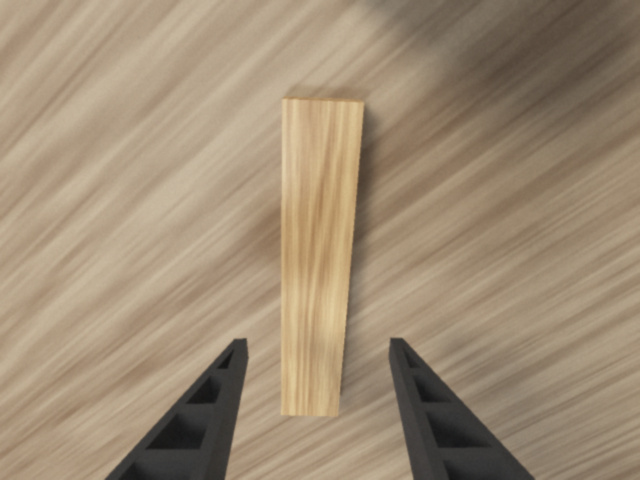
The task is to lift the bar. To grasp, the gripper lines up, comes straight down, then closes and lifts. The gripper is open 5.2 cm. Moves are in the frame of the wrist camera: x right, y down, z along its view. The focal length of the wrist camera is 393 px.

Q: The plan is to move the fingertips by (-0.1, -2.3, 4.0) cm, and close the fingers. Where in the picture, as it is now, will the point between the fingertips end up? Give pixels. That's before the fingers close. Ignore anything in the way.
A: (316, 275)

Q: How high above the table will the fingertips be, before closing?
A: 0.4 cm

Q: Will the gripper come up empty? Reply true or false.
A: false

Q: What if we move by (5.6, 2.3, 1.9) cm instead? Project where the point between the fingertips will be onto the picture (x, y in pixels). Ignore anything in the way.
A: (453, 389)

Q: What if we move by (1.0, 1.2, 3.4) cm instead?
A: (341, 352)

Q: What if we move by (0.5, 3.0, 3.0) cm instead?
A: (329, 396)

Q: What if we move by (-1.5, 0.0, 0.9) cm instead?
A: (281, 341)
